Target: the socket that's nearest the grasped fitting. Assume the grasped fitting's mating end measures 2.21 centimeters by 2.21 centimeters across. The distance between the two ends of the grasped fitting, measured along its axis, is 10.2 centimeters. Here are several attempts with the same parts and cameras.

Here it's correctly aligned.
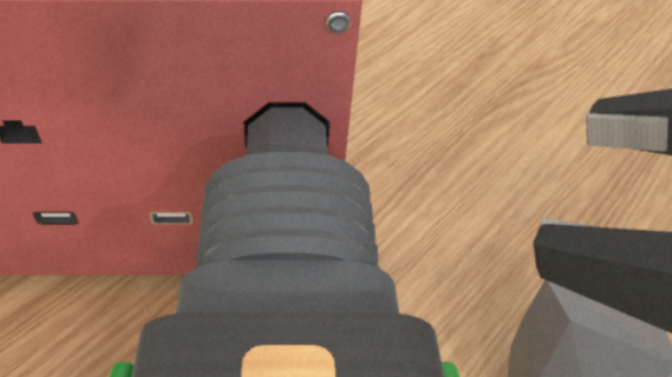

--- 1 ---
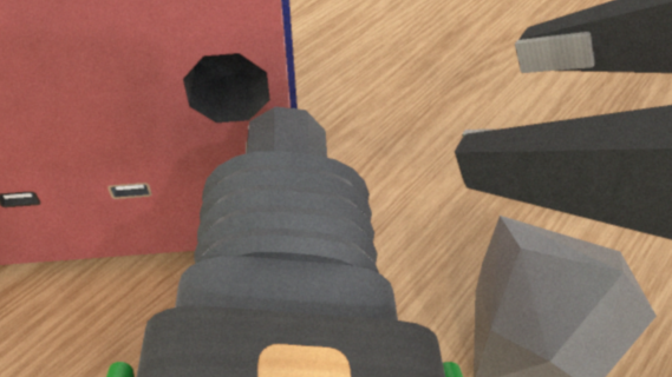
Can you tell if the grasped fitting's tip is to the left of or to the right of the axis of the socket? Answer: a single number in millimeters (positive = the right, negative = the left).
17
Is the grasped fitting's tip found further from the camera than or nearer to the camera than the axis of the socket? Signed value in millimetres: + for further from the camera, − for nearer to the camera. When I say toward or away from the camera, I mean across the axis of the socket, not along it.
7
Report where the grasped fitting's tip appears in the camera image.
[285, 134]
